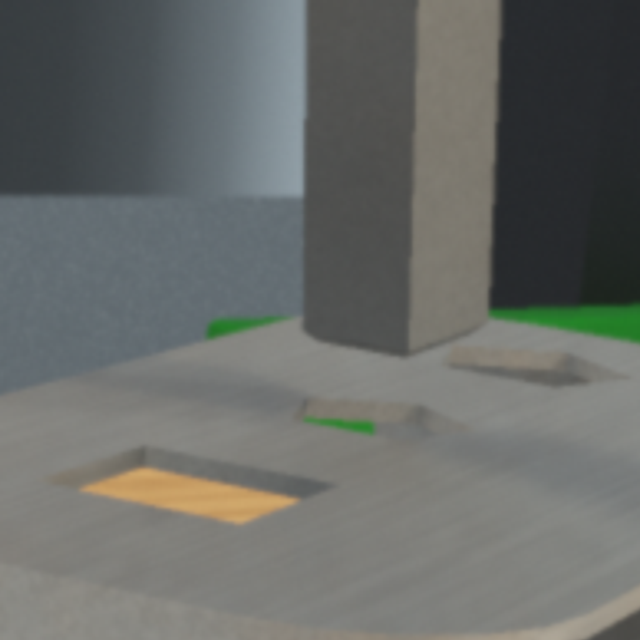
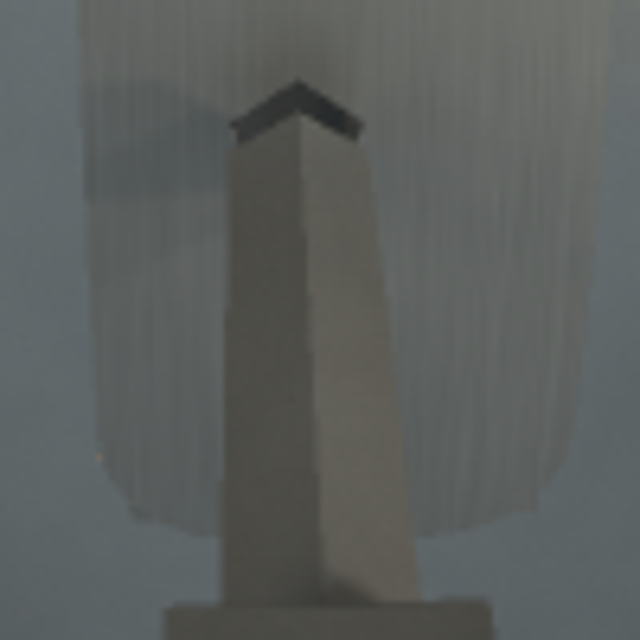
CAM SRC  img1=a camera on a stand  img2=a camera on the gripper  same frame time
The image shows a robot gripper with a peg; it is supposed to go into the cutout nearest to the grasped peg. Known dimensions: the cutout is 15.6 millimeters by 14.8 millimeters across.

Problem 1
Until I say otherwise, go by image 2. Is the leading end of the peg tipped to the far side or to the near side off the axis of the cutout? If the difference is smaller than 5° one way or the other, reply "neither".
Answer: near side

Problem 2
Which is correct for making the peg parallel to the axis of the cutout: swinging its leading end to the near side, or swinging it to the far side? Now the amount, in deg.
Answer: 11° to the far side

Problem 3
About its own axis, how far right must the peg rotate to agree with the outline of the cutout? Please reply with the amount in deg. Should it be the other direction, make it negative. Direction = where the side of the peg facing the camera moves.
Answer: 0

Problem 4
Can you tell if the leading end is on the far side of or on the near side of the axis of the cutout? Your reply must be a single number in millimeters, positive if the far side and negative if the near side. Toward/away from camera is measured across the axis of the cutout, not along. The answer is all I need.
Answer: -0.8

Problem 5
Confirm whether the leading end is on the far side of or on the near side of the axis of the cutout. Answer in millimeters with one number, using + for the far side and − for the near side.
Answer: -0.8
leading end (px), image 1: x=389, y=329
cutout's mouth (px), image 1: x=378, y=417
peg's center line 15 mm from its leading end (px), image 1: x=393, y=148
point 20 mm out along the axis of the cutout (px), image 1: x=402, y=170
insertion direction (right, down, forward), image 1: [-0.10, 0.92, 0.37]
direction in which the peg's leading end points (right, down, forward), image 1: [-0.03, 0.85, 0.53]
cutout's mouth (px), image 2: x=297, y=142
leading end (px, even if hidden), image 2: x=297, y=162
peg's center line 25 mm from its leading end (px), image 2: x=305, y=313
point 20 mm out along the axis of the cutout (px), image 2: x=302, y=223
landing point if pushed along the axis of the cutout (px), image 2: x=295, y=135
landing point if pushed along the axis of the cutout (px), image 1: x=381, y=416
